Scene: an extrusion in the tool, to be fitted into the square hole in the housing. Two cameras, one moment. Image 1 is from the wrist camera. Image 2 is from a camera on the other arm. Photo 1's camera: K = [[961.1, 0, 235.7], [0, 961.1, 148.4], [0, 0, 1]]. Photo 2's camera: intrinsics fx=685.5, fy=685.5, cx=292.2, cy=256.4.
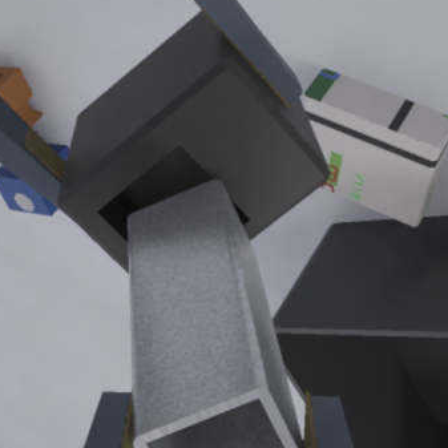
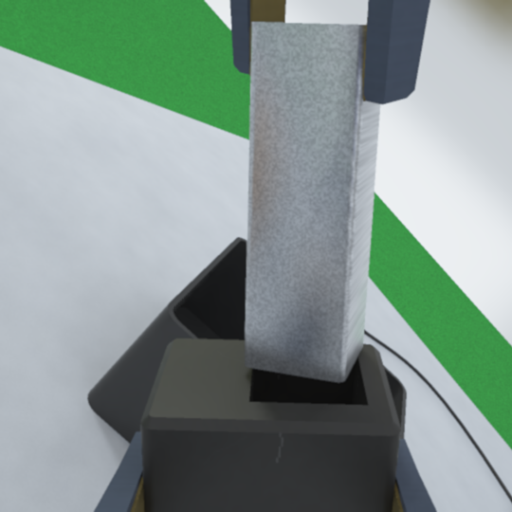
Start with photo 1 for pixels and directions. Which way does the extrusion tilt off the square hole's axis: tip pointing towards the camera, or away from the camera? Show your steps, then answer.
If it were straight, the extrusion would be seen about 27° from end-on
It's seen about 30° from end-on
Its tail end leans 30 - 27 = 3° away from the camera, so its tip points towards the camera
So: Towards

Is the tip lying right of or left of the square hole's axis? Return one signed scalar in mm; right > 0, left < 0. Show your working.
Tip at [192, 237], square hole at [174, 215]
Gap along the axis ≈ 1.4 mm
Pushed straight in, it lands at [192, 233]
Its miss has a component of 17.2 px right
Scale that way ≈ 5.04 px/mm
Offset = 17.2 / 5.04 = 3.4 mm
So: 3.4

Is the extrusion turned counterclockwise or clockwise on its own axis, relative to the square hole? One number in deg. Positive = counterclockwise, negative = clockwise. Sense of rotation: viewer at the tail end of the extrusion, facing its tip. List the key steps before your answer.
Across its tip, its midline runs from [146, 256] to [238, 217]
Matched to the square hole, that would run from [154, 266] to [231, 206]
So it's rolled about 17° clockwise
So: -17

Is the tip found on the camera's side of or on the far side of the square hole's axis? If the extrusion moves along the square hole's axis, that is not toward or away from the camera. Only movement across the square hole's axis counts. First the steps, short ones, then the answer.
Photo 1: tip at [192, 237], square hole at [174, 215]
Photo 2: tip at [306, 354], square hole at [307, 373]
Let g be the gap along the axis, d the offset away from photo 1's camera, and s the offset to the right in photo 1
s ≈ 3.4 mm
In photo 1 it looks 4.3 mm out along the axis: 0.44 g + 0.9 d - 0.02 s = 4.3
In photo 2 it looks 3.8 mm out along the axis: 0.87 g + 0.4 d + 0.28 s = 3.8
Solving: g = 1.3 mm, d = 4.2 mm
So: Far side

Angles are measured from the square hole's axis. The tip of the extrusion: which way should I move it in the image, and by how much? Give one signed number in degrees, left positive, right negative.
-2°

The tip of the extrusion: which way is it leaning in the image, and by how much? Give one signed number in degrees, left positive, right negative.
2°

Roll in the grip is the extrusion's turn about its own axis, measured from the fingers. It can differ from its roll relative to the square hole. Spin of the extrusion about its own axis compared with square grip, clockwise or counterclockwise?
Counterclockwise

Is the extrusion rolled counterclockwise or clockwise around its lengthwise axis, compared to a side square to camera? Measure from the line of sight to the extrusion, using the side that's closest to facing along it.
Counterclockwise
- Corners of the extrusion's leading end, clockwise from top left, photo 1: [125, 216], [219, 176], [257, 257], [166, 294]
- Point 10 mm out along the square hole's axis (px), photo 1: [174, 239]
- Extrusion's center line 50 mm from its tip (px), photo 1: [216, 402]
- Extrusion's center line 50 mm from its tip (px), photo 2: [318, 100]
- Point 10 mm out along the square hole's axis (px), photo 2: [309, 327]
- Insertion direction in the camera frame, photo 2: [-0.04, 0.94, 0.34]
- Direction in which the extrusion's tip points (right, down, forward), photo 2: [-0.04, 0.96, 0.27]
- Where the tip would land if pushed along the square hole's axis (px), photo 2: [305, 360]
